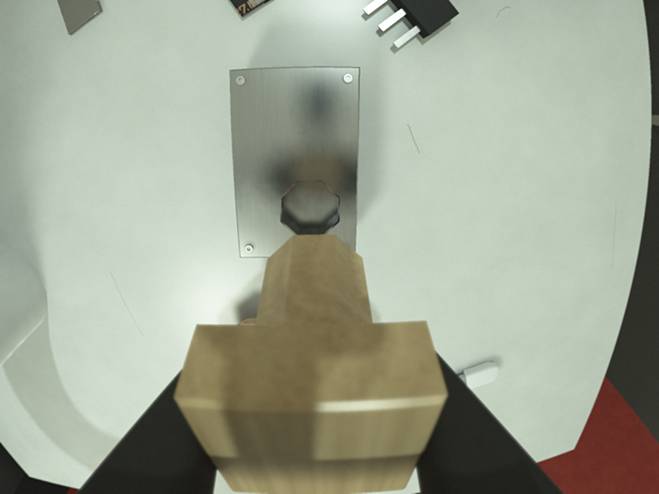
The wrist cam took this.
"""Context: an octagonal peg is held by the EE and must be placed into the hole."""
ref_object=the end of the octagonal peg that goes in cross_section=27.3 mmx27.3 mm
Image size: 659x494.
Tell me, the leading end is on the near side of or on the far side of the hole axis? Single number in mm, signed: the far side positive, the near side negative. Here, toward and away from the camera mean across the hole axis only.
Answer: -2.7
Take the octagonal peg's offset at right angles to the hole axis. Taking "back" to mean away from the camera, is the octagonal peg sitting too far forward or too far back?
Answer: too far forward
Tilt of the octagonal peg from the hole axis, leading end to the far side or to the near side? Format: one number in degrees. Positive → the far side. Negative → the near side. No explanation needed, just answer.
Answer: -12
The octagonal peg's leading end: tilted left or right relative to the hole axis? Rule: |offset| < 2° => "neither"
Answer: neither
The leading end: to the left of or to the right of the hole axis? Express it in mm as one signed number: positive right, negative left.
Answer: +3.2
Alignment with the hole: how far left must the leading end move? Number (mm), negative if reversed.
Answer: +3.2
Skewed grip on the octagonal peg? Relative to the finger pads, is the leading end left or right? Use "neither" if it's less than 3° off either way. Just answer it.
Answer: neither
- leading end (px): x=315, y=274
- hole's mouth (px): x=309, y=209
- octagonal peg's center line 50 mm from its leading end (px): x=314, y=428
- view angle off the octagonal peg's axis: 38°
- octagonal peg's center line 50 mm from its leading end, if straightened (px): x=313, y=396
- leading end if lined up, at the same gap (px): x=303, y=281
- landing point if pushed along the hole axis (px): x=316, y=204
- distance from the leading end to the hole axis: 4.2 mm
